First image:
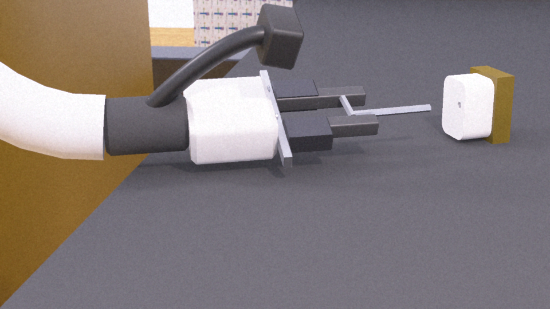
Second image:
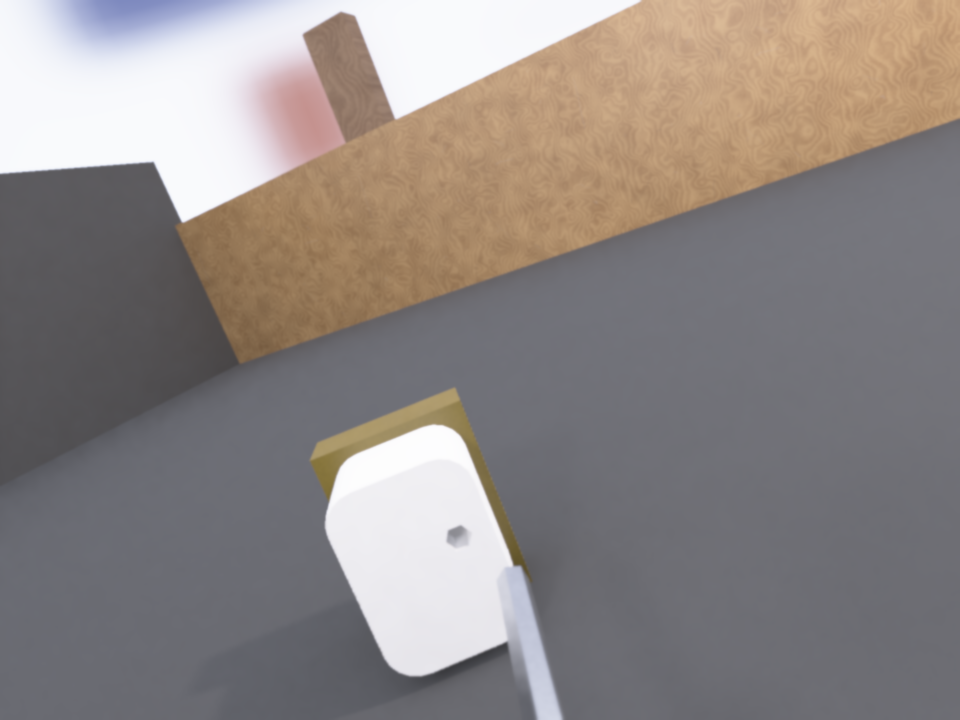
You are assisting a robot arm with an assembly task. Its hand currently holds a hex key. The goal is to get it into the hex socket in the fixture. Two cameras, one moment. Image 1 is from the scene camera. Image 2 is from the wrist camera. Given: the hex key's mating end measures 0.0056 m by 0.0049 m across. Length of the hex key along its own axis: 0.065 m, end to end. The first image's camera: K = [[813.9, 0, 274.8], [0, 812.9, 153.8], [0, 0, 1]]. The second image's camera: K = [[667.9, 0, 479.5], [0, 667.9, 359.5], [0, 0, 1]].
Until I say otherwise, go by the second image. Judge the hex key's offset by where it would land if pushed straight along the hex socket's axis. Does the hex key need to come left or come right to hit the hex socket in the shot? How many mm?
Left, 8 mm
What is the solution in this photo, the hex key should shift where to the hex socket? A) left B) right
A
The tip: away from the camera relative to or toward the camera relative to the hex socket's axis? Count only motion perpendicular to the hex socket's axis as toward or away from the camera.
toward
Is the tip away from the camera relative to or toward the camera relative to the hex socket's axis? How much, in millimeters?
toward, 4 mm
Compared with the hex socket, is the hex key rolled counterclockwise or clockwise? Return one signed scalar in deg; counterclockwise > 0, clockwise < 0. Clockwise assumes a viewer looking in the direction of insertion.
-20.5
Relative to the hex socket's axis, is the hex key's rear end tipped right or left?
left
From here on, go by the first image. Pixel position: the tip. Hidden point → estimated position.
[429, 107]
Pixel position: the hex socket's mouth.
[459, 105]
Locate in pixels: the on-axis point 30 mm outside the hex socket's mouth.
[424, 109]
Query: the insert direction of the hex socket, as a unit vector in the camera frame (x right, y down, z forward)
[0.95, -0.11, 0.28]
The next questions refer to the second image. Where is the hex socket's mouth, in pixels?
[458, 537]
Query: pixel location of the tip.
[512, 578]
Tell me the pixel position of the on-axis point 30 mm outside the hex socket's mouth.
[473, 613]
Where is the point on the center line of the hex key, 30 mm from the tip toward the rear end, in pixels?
[540, 697]
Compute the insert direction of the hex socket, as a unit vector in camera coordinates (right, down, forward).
[-0.11, -0.17, 0.98]
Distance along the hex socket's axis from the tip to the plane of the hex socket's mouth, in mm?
30 mm
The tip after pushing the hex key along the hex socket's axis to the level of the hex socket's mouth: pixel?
[490, 510]
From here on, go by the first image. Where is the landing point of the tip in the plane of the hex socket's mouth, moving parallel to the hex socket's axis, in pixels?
[465, 104]
